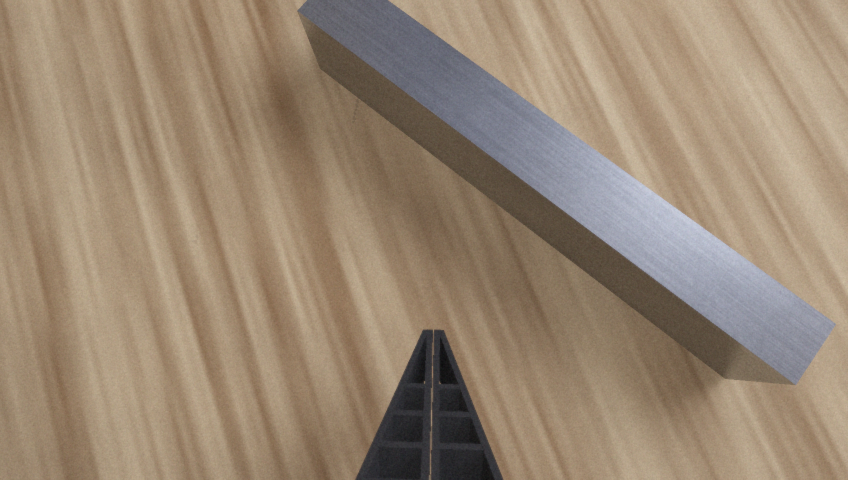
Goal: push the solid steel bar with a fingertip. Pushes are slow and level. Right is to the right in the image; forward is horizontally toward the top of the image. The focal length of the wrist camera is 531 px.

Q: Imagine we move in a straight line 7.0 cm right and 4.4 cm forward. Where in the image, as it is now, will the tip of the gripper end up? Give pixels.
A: (689, 186)

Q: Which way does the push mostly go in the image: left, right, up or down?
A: right

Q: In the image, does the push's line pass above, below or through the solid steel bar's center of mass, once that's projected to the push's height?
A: Below it

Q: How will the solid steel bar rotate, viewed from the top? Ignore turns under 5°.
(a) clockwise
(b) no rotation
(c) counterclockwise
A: c

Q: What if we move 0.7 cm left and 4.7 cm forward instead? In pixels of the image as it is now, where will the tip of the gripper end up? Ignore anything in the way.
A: (406, 177)
